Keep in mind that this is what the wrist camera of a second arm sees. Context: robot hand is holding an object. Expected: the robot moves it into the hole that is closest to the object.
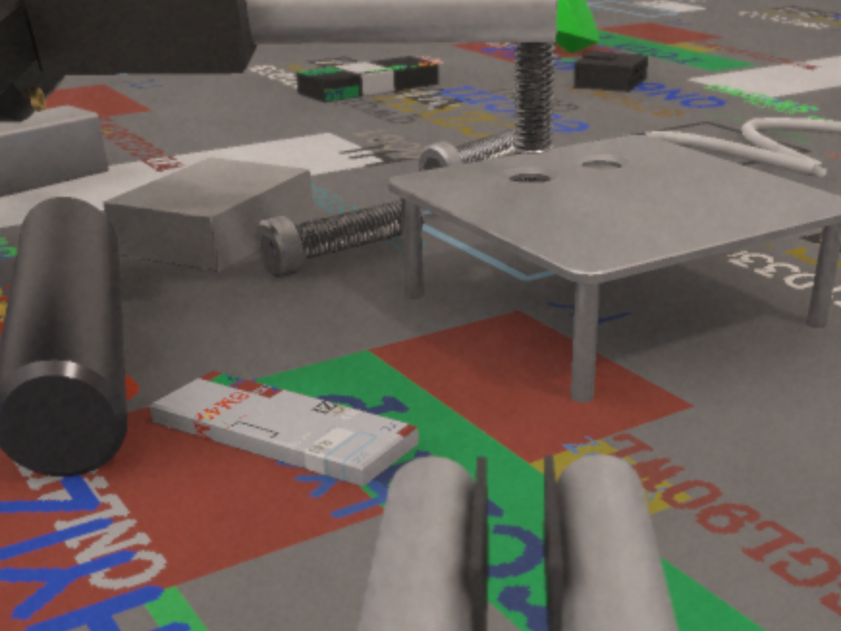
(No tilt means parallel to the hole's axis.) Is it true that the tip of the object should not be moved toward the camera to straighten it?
No

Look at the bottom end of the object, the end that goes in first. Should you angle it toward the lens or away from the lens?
toward
